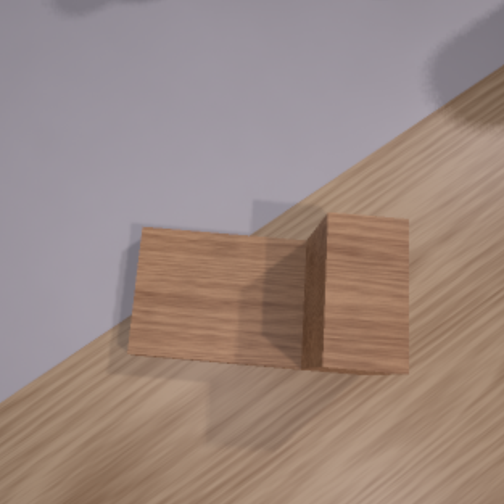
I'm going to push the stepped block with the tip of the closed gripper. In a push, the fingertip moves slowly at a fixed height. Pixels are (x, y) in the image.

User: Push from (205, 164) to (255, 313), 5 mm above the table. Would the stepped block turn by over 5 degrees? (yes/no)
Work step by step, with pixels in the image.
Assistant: In the image, it goes mostly down.
The center of mass is at (293, 300). Projected to the push's height, it's at (288, 304).
The push's line passes left of the center of mass.
Pushing down, left of the center of mass, turns it counterclockwise.
Answer: yes
